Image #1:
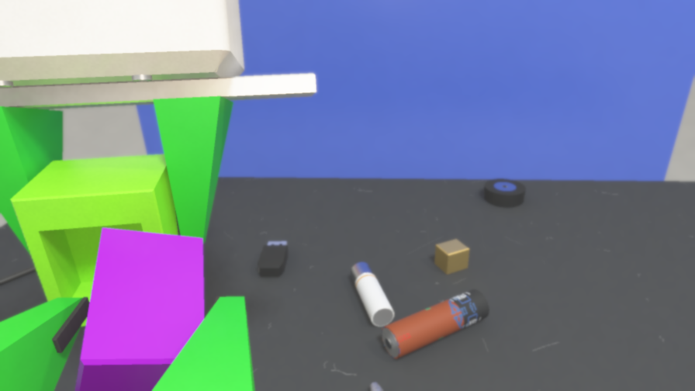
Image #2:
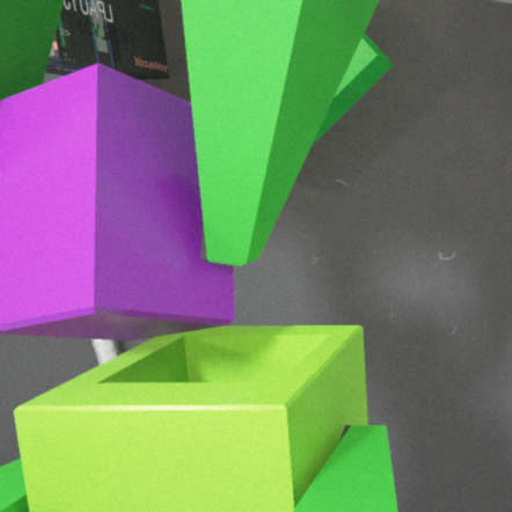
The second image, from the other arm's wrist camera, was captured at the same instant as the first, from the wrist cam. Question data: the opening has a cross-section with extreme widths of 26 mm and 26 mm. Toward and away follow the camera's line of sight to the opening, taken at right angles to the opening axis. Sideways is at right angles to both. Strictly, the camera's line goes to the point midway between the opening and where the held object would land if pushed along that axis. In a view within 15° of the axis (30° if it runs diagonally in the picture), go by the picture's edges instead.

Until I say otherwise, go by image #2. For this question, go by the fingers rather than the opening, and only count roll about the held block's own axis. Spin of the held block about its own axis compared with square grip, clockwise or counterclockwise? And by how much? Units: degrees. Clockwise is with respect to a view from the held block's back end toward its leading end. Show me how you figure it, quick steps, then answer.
Across its leading end, its midline runs from (39, 323) to (176, 333)
Square in the fingers, that would run from (70, 320) to (150, 336)
So it's rolled about 25° clockwise
Final answer: Clockwise, 25°
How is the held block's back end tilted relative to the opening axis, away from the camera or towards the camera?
Away
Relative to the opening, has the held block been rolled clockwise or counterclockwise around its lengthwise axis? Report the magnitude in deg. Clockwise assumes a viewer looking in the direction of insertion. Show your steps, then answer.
Across its leading end, its midline runs from (39, 323) to (176, 333)
Matched to the opening, that would run from (66, 320) to (153, 336)
So it's rolled about 22° clockwise
Final answer: Clockwise, 22°
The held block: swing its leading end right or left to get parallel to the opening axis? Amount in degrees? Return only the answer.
Right, 5°
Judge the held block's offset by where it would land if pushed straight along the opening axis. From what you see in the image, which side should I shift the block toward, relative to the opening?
The right
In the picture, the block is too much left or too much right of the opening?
Too much left
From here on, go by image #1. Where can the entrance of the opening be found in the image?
(102, 267)
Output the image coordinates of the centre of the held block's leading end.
(147, 259)
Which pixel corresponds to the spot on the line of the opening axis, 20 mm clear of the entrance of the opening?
(75, 314)
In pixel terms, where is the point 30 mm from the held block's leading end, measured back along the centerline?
(138, 365)
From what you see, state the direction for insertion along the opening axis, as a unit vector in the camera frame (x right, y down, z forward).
[-0.15, -0.43, 0.89]
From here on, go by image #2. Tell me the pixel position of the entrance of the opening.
(226, 356)
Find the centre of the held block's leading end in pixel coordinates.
(114, 329)
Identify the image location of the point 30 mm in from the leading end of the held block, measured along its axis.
(116, 140)
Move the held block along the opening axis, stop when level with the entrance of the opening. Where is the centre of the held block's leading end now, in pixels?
(119, 366)
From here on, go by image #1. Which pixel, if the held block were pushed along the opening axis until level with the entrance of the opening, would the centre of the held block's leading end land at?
(152, 247)
